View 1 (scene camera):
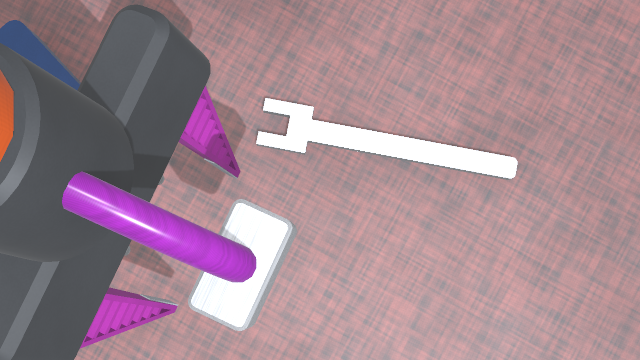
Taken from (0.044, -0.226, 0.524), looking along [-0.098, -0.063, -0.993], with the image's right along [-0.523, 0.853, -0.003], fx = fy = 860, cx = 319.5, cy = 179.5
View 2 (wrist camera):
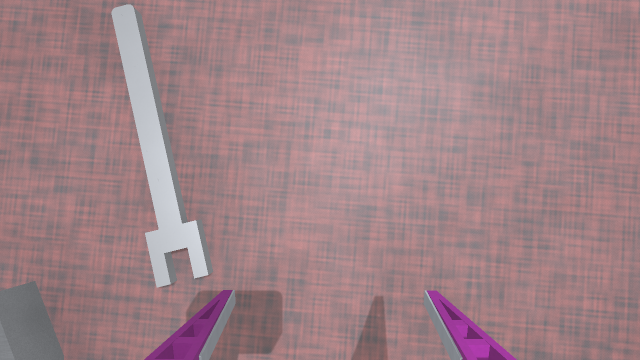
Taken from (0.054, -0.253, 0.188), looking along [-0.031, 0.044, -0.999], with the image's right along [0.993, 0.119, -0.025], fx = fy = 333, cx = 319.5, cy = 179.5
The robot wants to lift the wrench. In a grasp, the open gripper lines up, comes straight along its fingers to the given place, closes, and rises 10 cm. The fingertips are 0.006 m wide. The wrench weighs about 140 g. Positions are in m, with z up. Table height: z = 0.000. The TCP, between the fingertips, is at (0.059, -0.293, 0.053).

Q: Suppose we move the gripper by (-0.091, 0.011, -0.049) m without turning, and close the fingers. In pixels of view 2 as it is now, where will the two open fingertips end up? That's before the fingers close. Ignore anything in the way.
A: (100, 229) and (234, 229)

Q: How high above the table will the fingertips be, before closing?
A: 0.005 m

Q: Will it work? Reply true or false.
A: true
